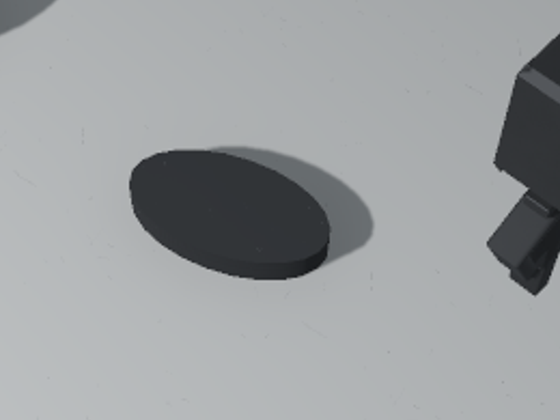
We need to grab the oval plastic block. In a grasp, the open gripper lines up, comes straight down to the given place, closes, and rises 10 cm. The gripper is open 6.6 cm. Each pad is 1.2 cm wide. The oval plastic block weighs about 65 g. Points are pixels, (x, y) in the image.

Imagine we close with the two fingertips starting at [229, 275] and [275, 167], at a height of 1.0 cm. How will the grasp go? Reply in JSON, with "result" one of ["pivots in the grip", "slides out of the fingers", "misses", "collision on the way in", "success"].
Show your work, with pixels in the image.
Way in: clear.
The fingers overlap it by 0.6 cm from their tips.
Width at the pads: 5.4 cm
Once gripped, the pads press on it about 5° from head-on.
Weight: about 65 g
Center of mass: [228, 213], 1.3 cm horizontally from the middle of where it's gripped
The pads can hold that.
Answer: {"result": "success"}
